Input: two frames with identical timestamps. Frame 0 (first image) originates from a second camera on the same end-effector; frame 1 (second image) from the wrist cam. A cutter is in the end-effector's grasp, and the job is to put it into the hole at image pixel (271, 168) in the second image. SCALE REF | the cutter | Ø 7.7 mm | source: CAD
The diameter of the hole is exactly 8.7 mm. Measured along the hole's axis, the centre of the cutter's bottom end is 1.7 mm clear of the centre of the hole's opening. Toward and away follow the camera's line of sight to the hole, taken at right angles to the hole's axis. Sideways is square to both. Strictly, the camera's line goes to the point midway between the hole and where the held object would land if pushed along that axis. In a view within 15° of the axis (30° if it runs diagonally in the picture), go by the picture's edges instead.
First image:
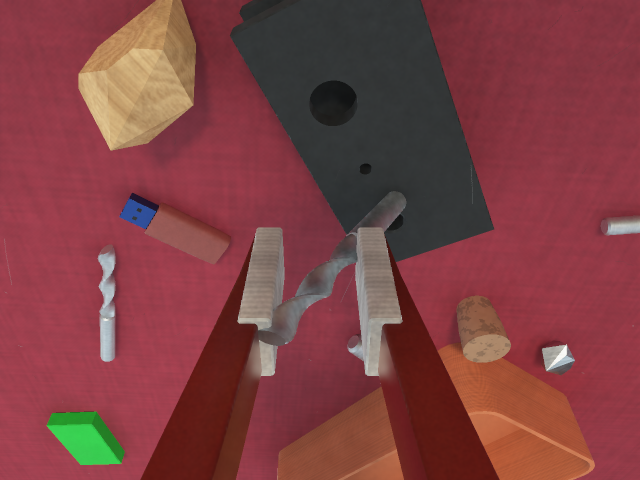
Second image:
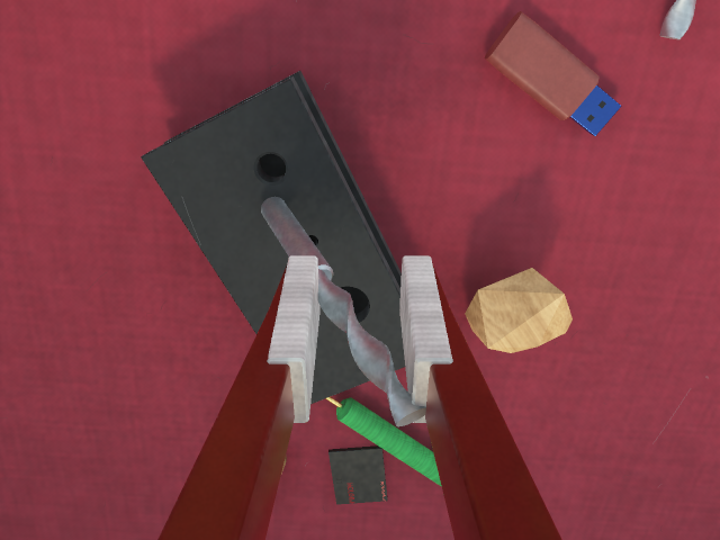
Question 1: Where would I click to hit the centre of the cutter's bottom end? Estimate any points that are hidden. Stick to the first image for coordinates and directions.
(396, 200)
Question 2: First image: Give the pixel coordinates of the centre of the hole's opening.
(392, 222)
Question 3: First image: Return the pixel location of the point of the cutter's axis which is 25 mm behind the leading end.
(371, 228)
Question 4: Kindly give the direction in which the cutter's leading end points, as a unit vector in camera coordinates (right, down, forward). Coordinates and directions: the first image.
[0.44, -0.40, 0.80]
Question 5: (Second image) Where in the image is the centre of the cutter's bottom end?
(272, 206)
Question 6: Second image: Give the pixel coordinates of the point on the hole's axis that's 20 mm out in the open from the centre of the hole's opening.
(259, 187)
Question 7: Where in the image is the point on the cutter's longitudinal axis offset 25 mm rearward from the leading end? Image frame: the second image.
(302, 251)
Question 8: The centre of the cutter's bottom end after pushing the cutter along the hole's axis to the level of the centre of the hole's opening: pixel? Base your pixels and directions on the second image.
(273, 204)
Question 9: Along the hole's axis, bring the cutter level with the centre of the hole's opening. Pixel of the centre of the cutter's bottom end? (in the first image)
(395, 198)
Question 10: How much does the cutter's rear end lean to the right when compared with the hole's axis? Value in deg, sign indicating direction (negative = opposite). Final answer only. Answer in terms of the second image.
29
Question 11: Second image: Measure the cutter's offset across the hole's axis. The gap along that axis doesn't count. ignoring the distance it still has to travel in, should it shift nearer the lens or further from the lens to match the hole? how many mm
nearer the lens, 9.7 mm
